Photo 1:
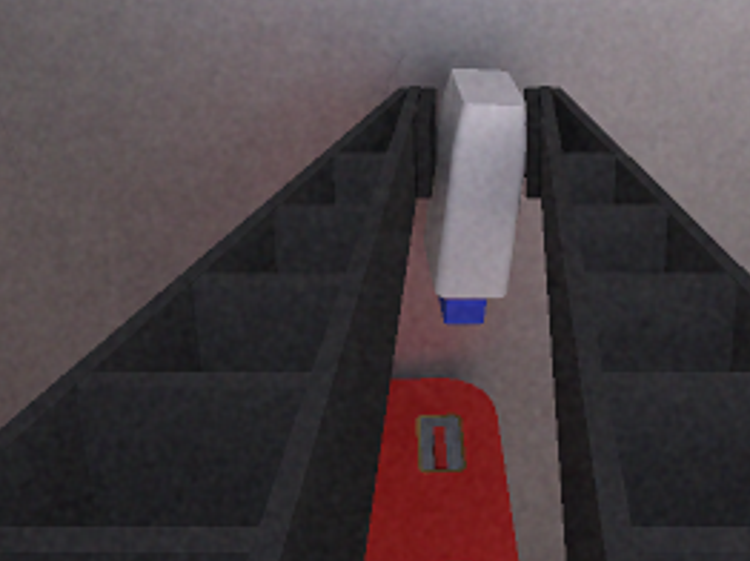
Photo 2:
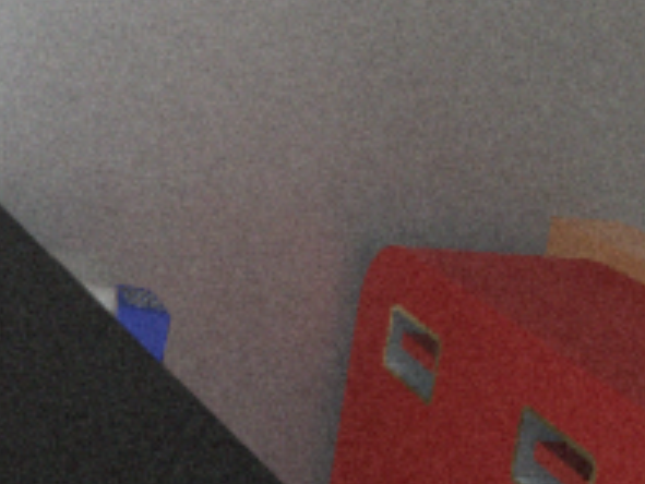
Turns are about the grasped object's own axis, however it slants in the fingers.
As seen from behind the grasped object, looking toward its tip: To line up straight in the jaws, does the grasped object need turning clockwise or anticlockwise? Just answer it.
Clockwise
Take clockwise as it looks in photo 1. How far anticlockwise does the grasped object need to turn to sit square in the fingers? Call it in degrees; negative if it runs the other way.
-10.7
